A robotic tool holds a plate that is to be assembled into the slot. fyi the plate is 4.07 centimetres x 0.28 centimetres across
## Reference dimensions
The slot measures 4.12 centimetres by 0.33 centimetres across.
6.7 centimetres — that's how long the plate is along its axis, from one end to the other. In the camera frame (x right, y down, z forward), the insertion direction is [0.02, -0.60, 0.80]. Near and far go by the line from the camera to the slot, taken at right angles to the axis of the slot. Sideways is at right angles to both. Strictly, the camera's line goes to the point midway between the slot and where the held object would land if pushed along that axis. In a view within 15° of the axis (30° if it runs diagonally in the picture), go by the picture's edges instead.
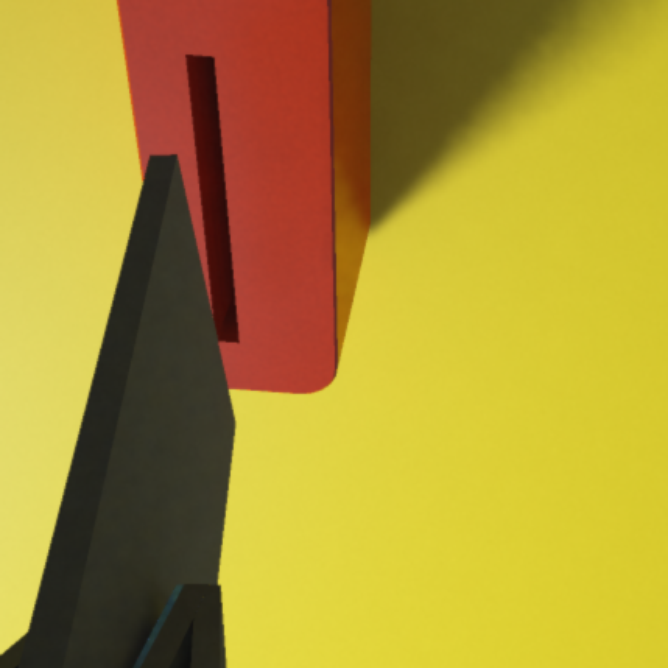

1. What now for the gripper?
Tilt the plate's back end 9 degrees left and 2 degrees to the near side, pivoting on its tip. Turn it 3 degrees clockwise, as seen from its back end. Move the plate 2 mm left and 2 mm to the near side. Then slide it straight in.

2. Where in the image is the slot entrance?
[215, 212]

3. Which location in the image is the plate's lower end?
[198, 303]

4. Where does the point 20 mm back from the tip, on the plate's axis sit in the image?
[176, 433]

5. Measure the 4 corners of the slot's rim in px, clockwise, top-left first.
[185, 54], [214, 56], [239, 343], [215, 341]

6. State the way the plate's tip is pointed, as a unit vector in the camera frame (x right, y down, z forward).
[-0.09, -0.68, 0.73]

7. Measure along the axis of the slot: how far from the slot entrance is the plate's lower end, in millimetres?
16 mm

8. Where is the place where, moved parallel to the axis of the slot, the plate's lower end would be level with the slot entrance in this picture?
[228, 231]

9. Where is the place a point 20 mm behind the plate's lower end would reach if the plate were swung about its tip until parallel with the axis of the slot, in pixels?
[148, 419]
